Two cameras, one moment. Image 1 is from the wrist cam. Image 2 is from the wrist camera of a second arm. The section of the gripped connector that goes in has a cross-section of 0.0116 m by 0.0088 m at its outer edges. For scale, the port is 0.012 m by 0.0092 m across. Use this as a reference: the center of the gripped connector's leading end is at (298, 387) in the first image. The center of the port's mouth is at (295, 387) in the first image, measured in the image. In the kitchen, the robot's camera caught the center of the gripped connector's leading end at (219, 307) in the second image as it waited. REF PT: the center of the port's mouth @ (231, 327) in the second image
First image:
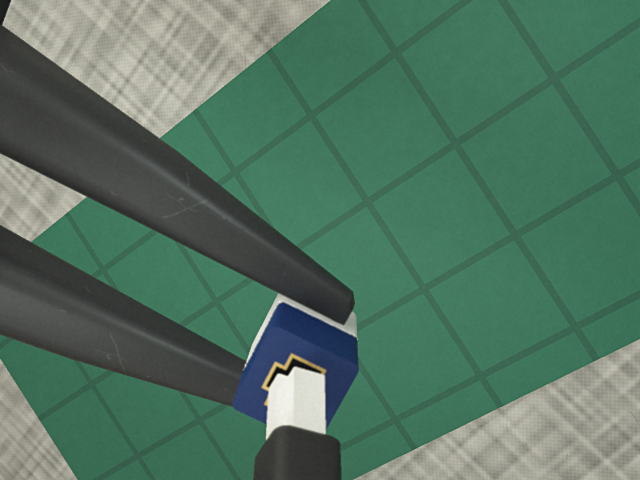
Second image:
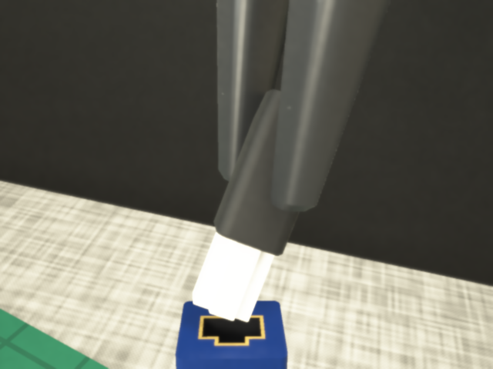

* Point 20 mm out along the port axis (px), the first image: (287, 435)
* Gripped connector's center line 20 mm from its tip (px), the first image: (296, 472)
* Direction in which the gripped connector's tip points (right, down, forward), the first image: [-0.01, -0.62, 0.78]
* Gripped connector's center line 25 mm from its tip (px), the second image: (264, 193)
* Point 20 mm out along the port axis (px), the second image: (231, 238)
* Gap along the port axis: 4.6 mm
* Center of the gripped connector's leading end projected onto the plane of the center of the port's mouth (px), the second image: (219, 327)
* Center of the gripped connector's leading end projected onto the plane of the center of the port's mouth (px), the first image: (299, 377)

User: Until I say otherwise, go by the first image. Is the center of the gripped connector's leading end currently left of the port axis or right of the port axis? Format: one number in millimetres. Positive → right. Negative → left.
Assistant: 0.7

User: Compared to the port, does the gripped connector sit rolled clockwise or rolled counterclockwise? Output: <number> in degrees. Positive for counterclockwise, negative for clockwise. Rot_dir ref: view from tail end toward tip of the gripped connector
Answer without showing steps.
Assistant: 2

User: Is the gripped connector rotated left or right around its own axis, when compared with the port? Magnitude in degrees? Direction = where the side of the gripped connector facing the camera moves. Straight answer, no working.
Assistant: Left, 2°

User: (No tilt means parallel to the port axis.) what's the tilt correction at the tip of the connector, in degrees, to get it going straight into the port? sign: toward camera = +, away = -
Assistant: -24°

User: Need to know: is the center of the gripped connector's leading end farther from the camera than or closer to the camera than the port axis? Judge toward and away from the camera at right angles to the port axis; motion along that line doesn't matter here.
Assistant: Closer

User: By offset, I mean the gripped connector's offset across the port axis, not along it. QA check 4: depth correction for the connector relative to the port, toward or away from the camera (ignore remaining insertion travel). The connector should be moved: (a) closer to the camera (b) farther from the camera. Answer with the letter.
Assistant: b

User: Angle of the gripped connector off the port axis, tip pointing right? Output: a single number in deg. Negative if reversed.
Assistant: -6

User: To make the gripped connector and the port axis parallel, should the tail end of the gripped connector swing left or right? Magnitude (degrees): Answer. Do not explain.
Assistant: Left, 6°

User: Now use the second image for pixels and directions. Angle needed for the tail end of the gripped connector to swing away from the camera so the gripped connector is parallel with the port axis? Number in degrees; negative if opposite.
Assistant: -14
